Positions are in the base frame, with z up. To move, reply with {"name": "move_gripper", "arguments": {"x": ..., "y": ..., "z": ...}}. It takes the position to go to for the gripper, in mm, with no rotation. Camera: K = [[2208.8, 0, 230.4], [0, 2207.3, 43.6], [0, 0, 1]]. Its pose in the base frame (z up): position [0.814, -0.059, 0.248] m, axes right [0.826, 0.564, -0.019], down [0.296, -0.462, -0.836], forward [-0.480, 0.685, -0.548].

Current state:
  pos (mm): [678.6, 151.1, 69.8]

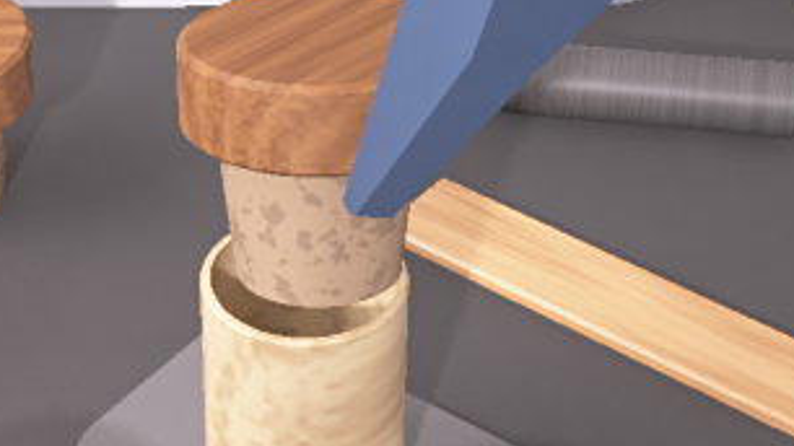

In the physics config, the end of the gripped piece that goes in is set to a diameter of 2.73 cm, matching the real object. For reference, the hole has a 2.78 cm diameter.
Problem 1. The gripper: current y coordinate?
151.1 mm
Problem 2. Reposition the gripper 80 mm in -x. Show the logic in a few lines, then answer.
Now at [678.6, 151.1, 69.8]
Move by [-80.0, 0.0, 0.0]
x: 678.6 - 80.0 = 598.6
y: 151.1 + 0.0 = 151.1
z: 69.8 + 0.0 = 69.8
Answer: {"name": "move_gripper", "arguments": {"x": 598.6, "y": 151.1, "z": 69.8}}
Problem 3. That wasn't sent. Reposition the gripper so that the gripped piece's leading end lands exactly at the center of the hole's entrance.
{"name": "move_gripper", "arguments": {"x": 673.4, "y": 155.3, "z": 63.1}}
